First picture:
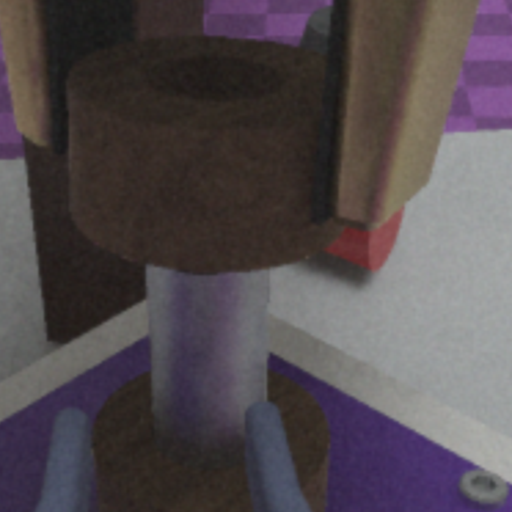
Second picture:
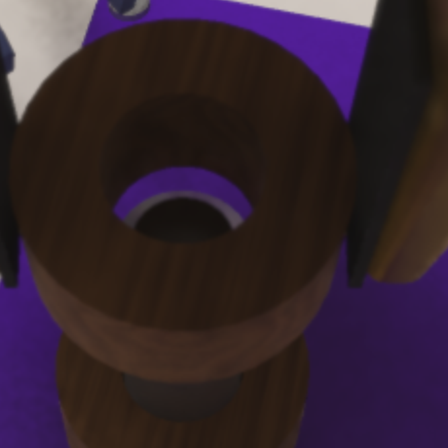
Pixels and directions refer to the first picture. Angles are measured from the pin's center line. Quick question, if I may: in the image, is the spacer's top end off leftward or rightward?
It is off 3° rightward.

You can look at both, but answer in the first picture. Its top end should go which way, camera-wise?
Toward the camera.

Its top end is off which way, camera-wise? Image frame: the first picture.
Away from the camera.
